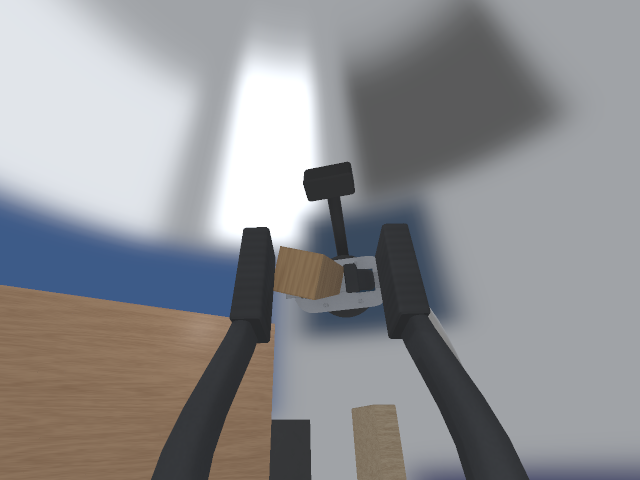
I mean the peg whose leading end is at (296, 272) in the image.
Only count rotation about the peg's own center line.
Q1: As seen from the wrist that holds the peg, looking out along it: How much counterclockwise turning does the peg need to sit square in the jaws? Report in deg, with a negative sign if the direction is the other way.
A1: -18.7
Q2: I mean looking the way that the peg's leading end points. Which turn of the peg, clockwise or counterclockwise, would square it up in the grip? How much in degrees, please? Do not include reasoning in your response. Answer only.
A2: 18.7° clockwise
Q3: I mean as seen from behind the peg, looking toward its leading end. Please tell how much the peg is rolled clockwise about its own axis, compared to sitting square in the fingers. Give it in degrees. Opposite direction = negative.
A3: -18.7
